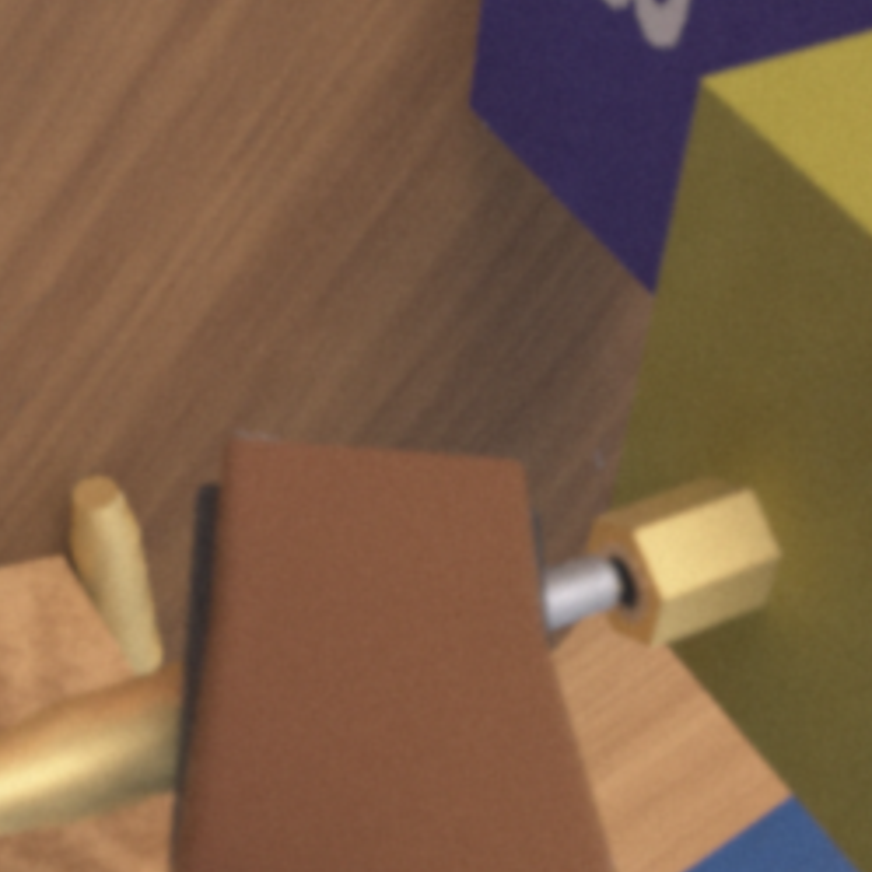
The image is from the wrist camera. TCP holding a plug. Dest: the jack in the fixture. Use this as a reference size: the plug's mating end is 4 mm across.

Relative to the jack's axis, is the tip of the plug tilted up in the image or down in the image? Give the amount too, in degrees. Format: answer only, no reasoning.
1° down

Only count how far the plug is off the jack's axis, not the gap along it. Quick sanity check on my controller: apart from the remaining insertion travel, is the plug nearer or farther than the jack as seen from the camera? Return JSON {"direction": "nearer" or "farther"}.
{"direction": "nearer"}

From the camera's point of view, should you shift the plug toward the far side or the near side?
The far side

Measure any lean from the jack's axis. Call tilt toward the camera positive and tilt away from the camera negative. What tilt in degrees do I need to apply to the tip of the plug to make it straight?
+2°

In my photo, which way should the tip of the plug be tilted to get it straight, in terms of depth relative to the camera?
Toward the camera

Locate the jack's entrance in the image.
(622, 582)

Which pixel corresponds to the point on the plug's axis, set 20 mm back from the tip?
(354, 665)

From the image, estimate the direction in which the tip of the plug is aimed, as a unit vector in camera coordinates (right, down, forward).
[0.87, -0.29, 0.40]

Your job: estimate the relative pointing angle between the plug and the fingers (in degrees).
61

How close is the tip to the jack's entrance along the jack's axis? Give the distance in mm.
4.6 mm

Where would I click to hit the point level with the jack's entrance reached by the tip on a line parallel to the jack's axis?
(660, 559)

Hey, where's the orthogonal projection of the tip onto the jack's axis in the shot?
(570, 602)
